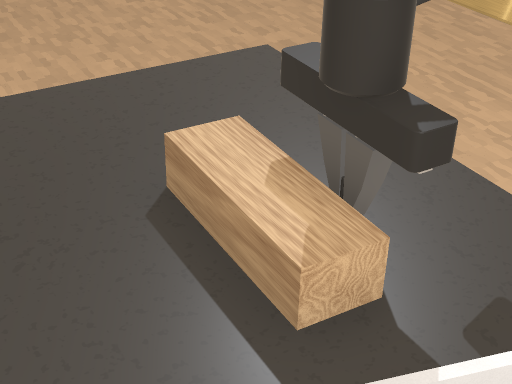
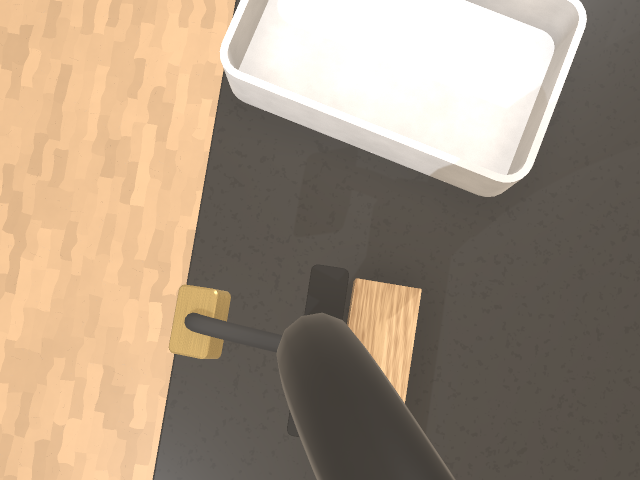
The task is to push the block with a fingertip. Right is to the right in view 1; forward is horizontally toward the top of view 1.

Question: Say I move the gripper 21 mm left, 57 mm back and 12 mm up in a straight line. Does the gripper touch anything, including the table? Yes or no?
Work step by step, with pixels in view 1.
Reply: Path of the gripper's tip: (348, 213) to (325, 246)
Height above the table: 14 mm to 27 mm
After 21 mm, a finger hits the block at (318, 179).
Answer: Yes
